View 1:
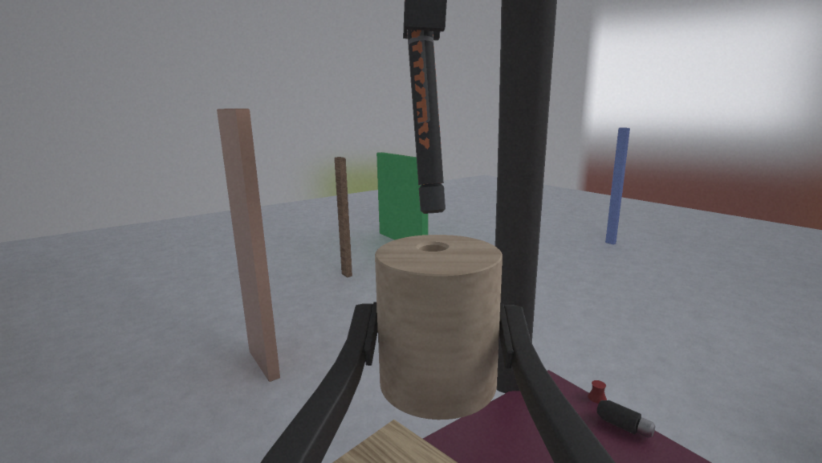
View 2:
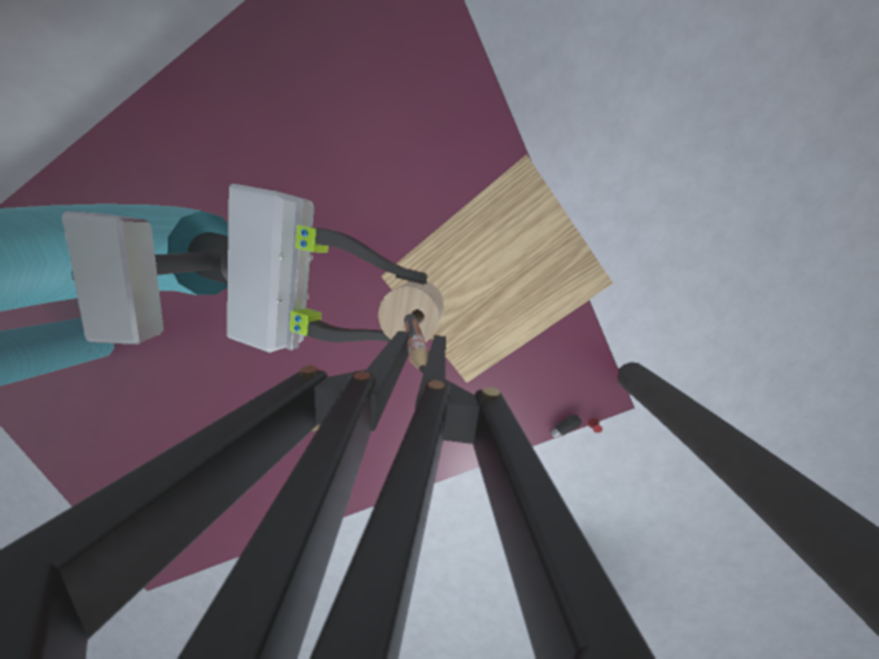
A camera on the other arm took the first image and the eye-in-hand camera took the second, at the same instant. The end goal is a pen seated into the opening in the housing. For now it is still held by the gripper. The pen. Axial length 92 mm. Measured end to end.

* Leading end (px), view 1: [433, 213]
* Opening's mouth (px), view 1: [432, 246]
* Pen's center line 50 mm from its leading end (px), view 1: [421, 52]
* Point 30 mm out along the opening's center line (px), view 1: [432, 154]
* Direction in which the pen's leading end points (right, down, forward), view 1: [0.08, 1.00, 0.06]
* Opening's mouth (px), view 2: [417, 316]
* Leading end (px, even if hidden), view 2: [410, 319]
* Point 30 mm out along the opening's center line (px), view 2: [409, 327]
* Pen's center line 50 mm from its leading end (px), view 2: [415, 340]
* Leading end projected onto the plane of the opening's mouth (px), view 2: [413, 315]
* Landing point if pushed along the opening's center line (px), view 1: [433, 248]
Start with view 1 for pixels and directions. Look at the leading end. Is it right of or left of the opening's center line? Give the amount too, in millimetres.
Right, 0.2 mm
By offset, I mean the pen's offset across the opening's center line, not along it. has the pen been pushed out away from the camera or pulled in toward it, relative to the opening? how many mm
pulled in toward the camera, 2.4 mm
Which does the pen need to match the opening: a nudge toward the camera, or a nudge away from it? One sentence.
It needs a nudge away from the camera.
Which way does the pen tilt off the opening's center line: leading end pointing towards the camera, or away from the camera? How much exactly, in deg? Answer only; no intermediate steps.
Towards, 12 degrees
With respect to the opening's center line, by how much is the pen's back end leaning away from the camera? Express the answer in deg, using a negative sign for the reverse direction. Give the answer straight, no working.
12
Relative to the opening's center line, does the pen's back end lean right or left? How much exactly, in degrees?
Left, 4 degrees
